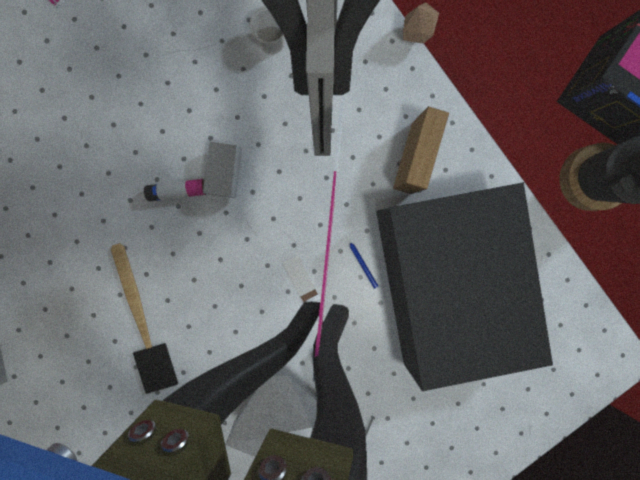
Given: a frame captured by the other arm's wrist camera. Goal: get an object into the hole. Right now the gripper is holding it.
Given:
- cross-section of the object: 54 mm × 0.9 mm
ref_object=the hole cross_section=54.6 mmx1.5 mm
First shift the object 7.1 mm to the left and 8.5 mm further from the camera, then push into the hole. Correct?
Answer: Not yet. That move goes the wrong way. Swing the object's back end 5° to the right, pivoting on its tip. Shift the object 7.1 mm to the left and 8.5 mm nearer to the camera. Then slide it straight in.

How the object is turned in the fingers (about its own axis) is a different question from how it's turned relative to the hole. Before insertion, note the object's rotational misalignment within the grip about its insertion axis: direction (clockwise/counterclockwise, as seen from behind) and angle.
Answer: Clockwise, 15°

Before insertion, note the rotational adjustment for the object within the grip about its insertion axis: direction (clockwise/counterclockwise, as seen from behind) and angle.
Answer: Counterclockwise, 15°
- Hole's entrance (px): (321, 124)
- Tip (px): (339, 135)

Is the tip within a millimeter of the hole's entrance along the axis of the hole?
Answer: Yes
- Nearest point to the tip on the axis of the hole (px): (321, 124)
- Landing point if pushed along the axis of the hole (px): (339, 134)
